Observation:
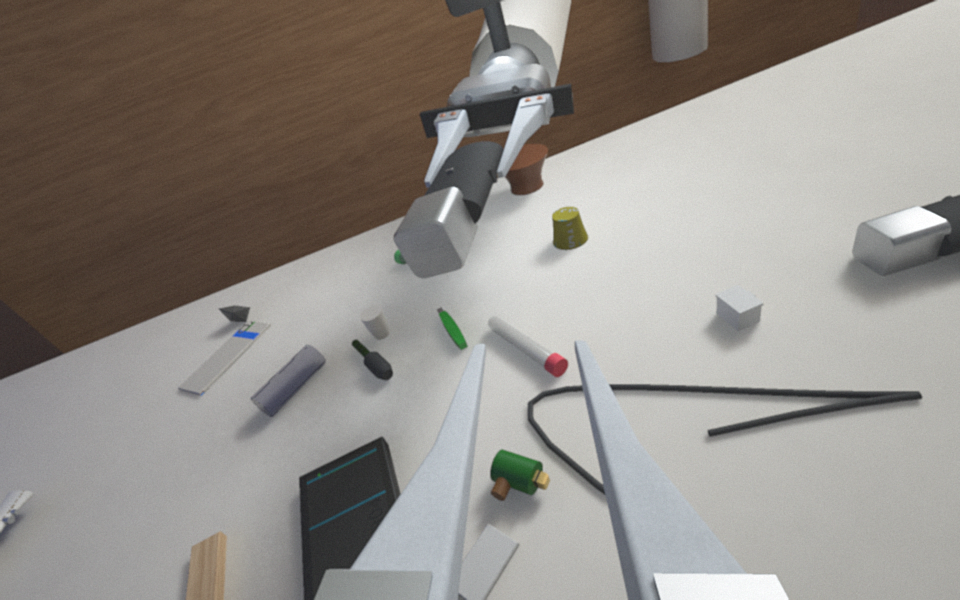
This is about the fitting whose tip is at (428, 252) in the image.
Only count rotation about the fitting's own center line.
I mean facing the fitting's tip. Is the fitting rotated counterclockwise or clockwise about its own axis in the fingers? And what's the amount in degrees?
Counterclockwise, 11.0°

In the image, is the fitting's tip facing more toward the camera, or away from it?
Toward

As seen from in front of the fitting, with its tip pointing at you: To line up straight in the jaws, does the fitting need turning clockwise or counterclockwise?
Clockwise

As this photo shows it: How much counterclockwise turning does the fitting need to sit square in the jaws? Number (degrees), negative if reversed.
-11.0
